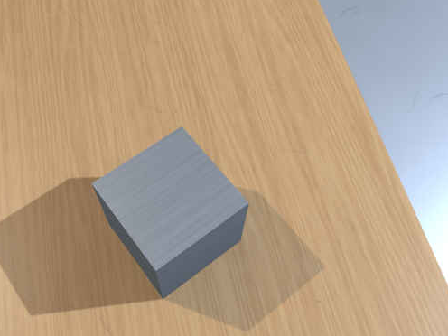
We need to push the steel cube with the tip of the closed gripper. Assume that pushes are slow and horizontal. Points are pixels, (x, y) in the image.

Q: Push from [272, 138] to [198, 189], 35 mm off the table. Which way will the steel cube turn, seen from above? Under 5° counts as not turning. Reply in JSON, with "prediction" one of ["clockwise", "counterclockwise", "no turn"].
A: {"prediction": "no turn"}

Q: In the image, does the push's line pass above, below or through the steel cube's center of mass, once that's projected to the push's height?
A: Through it
